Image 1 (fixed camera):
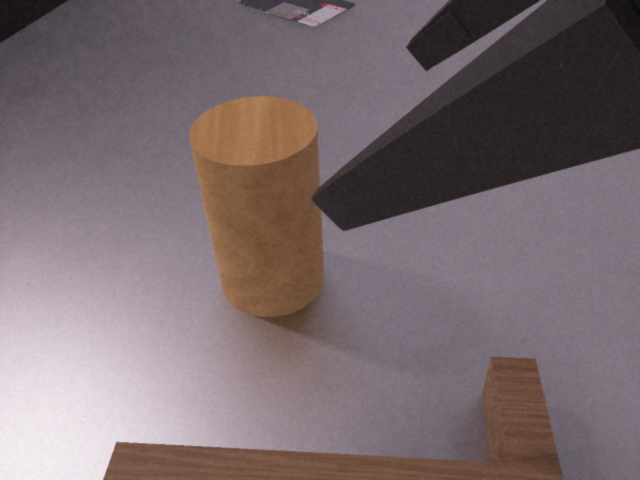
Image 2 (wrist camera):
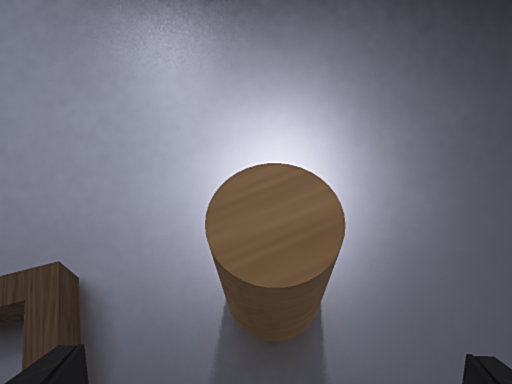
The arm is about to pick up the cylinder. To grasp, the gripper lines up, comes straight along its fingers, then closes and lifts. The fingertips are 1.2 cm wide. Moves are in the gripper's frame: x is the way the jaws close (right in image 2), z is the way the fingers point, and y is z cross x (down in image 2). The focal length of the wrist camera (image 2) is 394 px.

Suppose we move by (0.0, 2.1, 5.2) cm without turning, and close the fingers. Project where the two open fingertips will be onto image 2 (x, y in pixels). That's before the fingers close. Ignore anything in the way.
(155, 324) and (389, 329)

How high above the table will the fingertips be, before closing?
3.6 cm

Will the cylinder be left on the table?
Yes
